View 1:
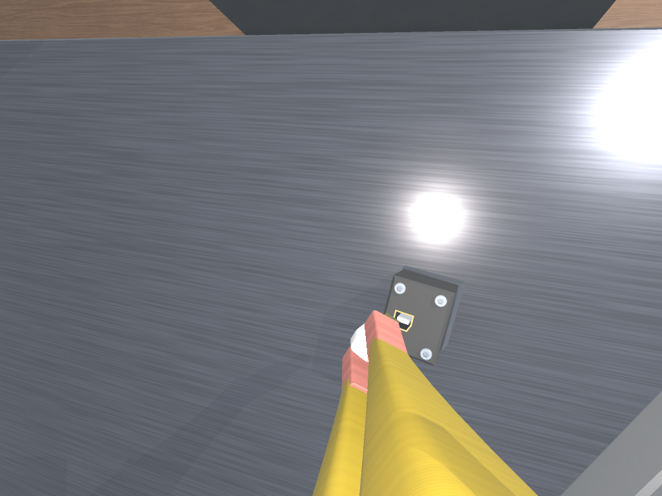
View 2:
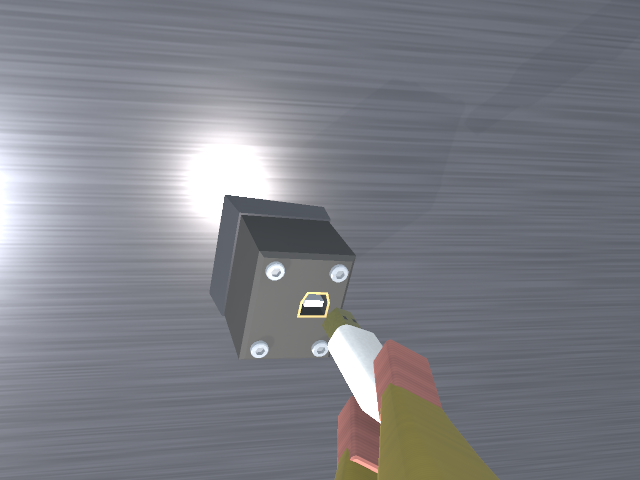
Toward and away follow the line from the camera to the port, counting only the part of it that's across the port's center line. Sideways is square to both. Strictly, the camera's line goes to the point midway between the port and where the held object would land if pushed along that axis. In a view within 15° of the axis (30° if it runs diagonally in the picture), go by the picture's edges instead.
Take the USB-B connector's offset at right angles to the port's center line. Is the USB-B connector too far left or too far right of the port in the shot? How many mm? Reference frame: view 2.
Right, 4.0 mm
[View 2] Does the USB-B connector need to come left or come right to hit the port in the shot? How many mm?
Left, 4.0 mm
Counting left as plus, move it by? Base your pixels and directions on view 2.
4.0 mm
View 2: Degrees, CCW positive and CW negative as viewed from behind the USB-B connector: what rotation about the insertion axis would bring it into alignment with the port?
18°
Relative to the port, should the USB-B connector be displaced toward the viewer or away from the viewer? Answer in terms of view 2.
Toward the viewer
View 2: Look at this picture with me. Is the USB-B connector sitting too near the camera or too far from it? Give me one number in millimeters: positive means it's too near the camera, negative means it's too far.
-2.8 mm
